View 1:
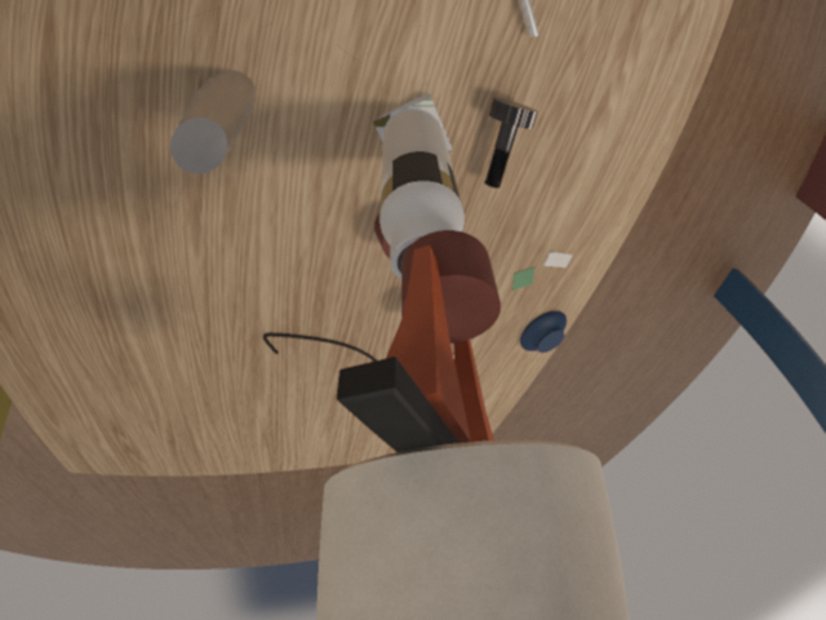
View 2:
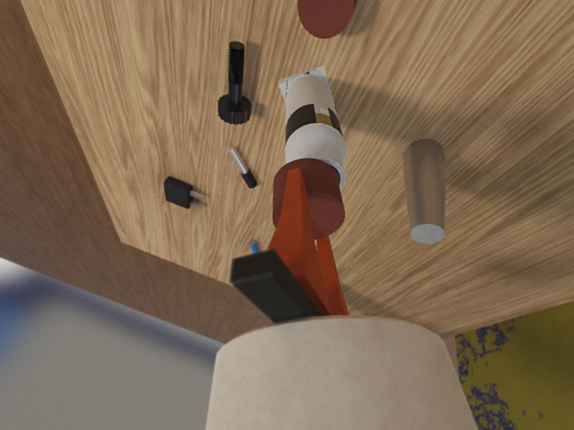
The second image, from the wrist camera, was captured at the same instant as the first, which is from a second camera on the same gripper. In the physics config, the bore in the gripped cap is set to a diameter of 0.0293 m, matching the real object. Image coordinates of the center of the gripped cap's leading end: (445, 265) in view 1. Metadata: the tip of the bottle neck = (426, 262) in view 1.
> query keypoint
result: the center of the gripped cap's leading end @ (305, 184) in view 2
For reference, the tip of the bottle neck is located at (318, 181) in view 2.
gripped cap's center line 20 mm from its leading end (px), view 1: (450, 304)
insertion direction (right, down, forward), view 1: [-0.04, -0.78, 0.63]
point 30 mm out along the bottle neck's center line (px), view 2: (323, 222)
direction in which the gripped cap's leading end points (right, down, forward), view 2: [-0.02, -0.73, 0.68]
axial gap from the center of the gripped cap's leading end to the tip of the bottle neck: 2 mm
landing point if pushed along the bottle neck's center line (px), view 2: (305, 181)
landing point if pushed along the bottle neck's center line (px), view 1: (445, 261)
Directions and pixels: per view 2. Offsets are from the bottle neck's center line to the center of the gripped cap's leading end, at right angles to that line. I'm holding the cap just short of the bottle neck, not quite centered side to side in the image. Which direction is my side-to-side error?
Leftward.
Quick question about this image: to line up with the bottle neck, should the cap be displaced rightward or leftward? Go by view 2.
It should be displaced rightward.
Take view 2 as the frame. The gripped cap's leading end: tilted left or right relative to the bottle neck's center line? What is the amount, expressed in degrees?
left, 1 deg
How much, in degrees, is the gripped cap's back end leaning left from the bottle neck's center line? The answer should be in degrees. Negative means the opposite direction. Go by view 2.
-1
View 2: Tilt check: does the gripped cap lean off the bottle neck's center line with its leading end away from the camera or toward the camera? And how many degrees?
toward, 4 deg
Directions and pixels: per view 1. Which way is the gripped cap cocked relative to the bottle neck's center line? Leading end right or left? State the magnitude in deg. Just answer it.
right, 1 deg
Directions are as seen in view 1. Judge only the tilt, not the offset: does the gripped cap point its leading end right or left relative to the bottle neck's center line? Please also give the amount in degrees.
right, 1 deg
